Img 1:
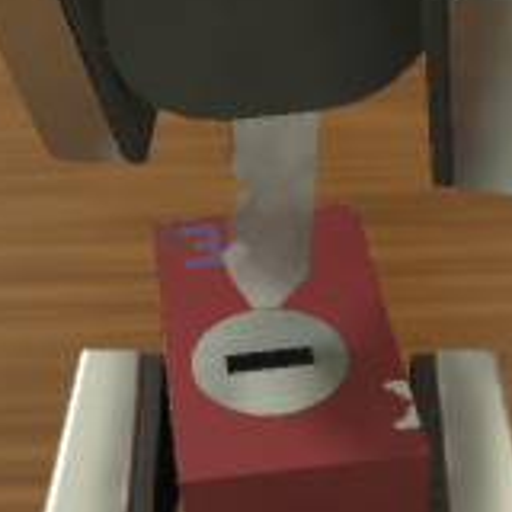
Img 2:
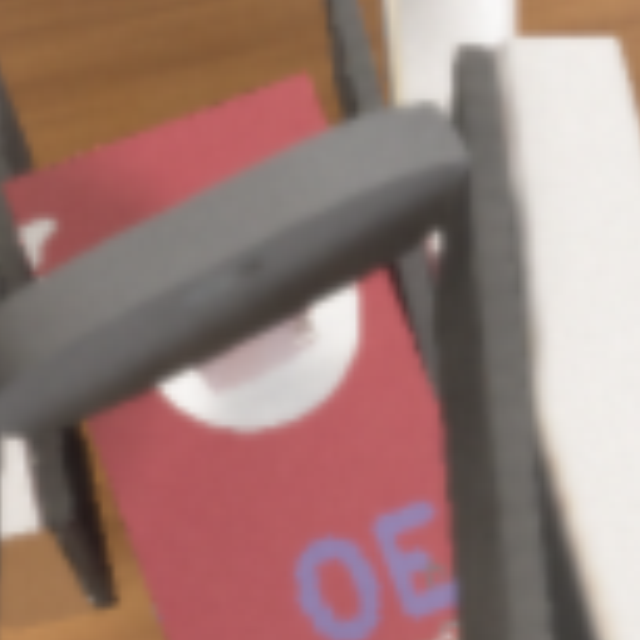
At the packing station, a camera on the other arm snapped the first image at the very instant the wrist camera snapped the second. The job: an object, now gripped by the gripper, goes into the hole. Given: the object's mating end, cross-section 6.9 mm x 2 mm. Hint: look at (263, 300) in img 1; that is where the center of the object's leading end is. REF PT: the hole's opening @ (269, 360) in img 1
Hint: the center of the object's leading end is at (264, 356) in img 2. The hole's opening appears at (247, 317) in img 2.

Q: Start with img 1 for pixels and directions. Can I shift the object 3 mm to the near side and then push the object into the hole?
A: Not yet. Tilt the object's tail end 4° left, pivoting on its tip. Turn it 6° clockwise, as seen from its tail end. Then make that move, and slide it straight in.
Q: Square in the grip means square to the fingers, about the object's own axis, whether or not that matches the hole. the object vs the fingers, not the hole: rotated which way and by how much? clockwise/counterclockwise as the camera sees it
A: counterclockwise, 26°
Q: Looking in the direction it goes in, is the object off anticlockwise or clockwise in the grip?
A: anticlockwise
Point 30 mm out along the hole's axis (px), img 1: (255, 39)
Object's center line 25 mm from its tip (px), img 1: (273, 29)
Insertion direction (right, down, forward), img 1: [0.02, 0.76, 0.65]
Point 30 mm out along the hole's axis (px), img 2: (239, 219)
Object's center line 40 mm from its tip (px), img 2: (203, 246)
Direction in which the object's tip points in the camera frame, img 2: [0.07, 0.23, 0.97]
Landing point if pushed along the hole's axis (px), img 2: (265, 366)
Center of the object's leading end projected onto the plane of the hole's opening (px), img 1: (265, 336)
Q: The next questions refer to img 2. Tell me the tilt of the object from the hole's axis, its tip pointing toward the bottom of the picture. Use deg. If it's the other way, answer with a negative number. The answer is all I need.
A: -1
